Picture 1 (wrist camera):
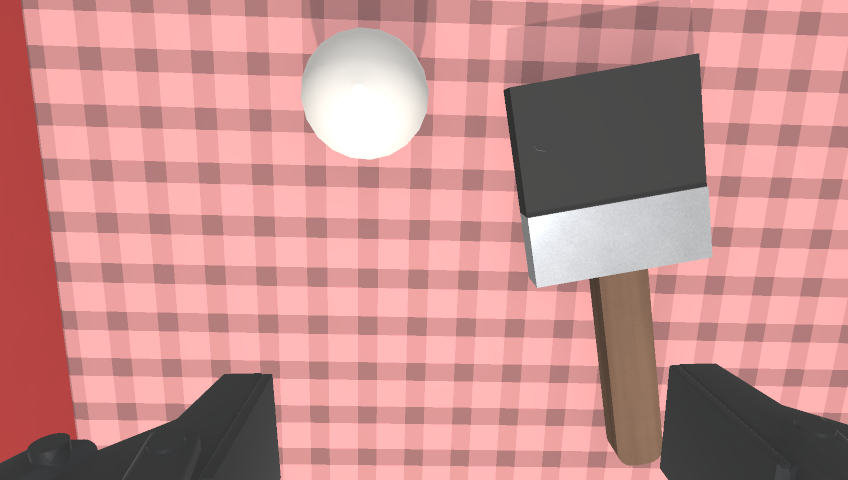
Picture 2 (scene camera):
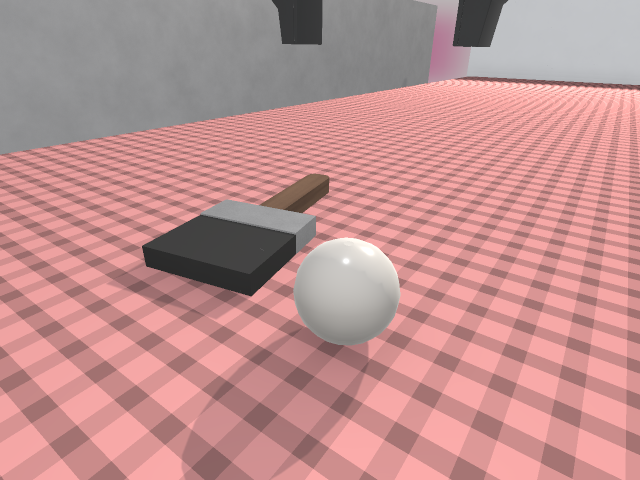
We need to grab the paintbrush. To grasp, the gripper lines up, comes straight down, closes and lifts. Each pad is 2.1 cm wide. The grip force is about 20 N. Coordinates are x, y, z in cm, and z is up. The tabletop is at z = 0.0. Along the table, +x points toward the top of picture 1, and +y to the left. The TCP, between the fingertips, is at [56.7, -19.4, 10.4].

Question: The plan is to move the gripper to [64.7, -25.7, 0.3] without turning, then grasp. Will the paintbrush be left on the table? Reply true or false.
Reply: true

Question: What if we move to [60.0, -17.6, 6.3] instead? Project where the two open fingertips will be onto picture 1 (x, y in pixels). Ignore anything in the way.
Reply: [238, 212] and [526, 208]

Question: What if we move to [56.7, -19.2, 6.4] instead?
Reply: [307, 340] and [582, 334]

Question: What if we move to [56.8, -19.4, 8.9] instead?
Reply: [295, 380] and [630, 373]

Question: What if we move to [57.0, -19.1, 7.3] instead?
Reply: [294, 342] and [590, 336]

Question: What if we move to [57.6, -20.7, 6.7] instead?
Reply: [364, 307] and [647, 302]

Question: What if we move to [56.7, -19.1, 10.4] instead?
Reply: [260, 426] and [647, 417]

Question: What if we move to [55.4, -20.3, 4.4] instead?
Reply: [359, 351] and [593, 346]

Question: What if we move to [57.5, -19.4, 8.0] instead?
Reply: [302, 332] and [617, 326]
